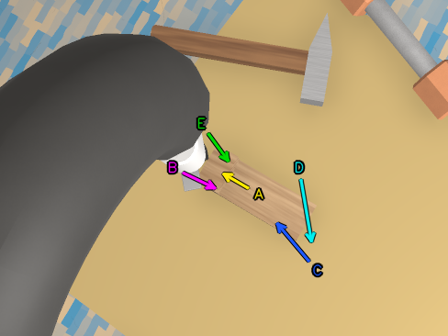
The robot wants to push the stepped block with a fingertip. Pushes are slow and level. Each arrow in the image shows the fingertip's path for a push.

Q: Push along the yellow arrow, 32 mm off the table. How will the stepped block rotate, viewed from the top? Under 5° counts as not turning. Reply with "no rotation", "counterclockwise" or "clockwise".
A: no rotation
